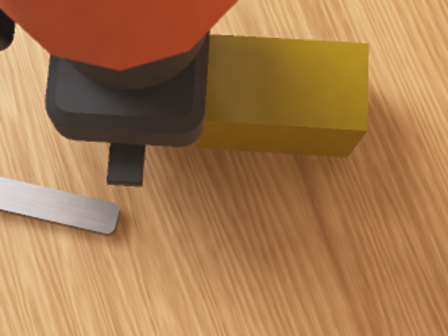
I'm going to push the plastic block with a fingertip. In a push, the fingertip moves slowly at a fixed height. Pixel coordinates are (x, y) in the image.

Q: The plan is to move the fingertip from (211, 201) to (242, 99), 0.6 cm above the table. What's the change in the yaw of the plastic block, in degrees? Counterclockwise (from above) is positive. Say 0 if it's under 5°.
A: -40

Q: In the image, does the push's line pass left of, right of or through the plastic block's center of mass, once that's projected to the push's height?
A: Left of it

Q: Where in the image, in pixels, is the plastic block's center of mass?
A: (278, 98)
